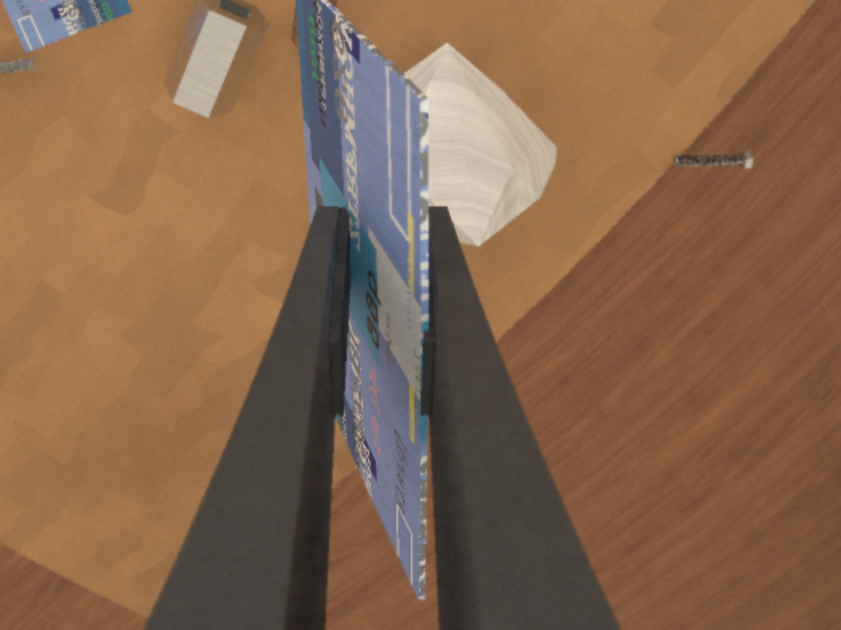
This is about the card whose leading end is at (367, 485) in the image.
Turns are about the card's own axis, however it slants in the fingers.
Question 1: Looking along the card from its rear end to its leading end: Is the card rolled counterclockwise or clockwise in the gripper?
Counterclockwise
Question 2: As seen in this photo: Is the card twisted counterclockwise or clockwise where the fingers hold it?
Counterclockwise
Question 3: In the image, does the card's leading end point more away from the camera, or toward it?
Away
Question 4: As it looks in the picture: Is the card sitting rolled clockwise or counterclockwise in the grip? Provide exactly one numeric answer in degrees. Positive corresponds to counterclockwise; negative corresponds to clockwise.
18.8
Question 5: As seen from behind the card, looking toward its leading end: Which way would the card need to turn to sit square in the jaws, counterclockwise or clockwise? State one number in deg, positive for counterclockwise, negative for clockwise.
-18.8
